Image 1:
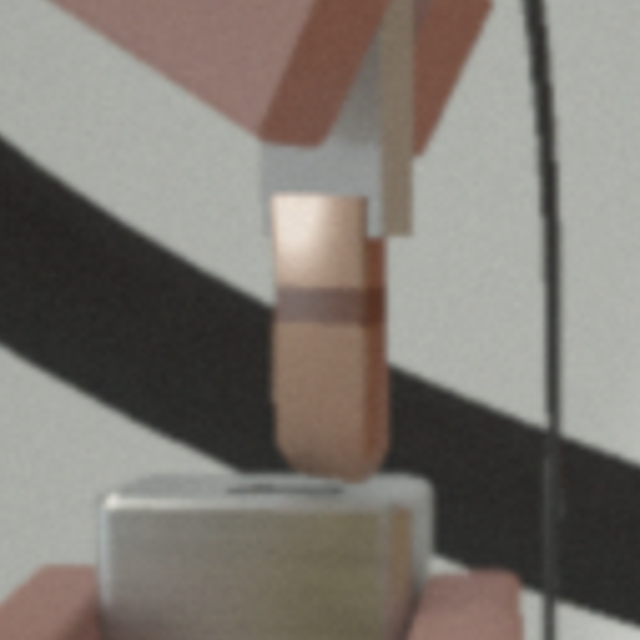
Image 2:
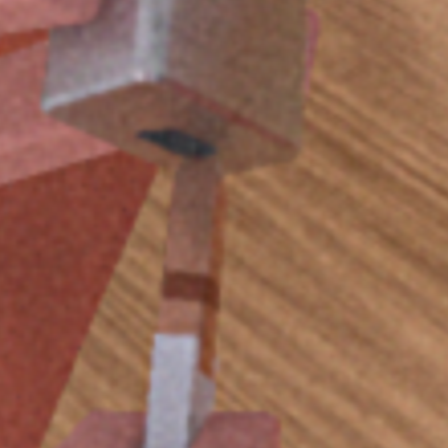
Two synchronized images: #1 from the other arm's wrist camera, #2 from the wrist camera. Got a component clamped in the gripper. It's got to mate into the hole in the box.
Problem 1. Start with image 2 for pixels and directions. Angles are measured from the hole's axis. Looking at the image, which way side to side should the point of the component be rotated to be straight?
Left
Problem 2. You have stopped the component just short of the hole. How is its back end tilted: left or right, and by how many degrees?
Left, 3°
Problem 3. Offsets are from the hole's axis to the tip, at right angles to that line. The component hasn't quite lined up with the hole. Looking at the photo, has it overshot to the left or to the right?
It has overshot to the right.
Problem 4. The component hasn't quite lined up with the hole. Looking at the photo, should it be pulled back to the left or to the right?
It should be pulled back to the left.
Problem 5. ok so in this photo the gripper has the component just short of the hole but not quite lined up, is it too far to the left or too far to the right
too far to the right
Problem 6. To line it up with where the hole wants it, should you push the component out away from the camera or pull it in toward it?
Pull in
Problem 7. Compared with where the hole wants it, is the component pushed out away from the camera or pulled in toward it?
Pushed out
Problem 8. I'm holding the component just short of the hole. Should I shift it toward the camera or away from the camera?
I should shift it toward the camera.
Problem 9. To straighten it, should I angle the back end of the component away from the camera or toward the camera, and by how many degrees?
Toward the camera, 3 degrees
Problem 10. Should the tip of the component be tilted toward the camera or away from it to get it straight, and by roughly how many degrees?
Away from the camera, 3°
